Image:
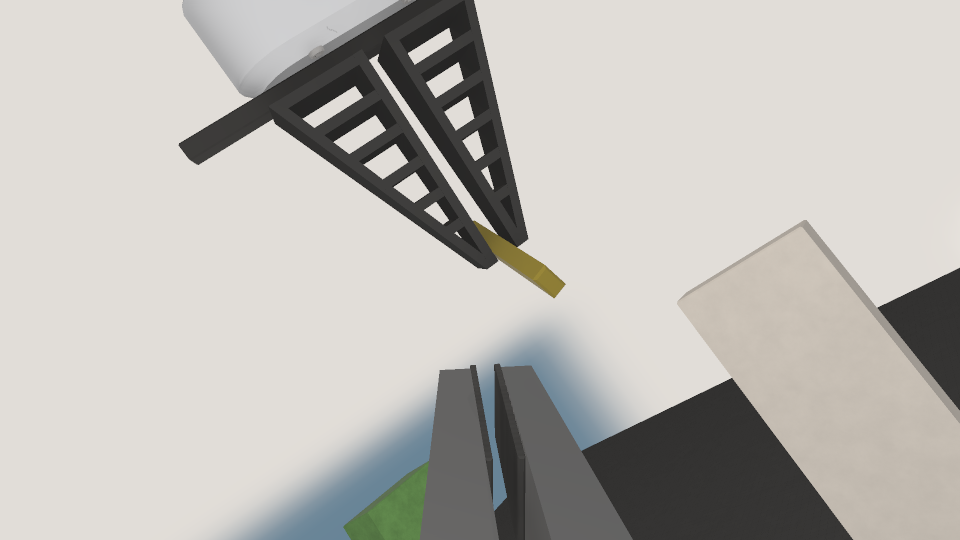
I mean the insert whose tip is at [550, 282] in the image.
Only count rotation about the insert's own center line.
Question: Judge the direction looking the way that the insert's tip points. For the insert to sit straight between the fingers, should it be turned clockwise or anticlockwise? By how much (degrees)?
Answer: Anticlockwise, 18°
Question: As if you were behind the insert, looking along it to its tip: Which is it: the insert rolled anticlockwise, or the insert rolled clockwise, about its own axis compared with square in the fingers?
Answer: Clockwise
